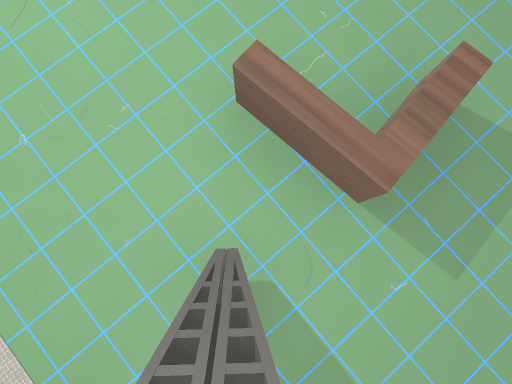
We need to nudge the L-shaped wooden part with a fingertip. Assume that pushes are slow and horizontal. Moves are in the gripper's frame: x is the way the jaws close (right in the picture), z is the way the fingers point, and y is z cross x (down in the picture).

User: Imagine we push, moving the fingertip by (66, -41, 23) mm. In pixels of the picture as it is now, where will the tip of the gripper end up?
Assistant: (372, 152)

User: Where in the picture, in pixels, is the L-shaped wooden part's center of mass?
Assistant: (355, 123)

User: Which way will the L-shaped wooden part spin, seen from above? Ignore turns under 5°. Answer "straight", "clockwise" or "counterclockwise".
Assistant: counterclockwise
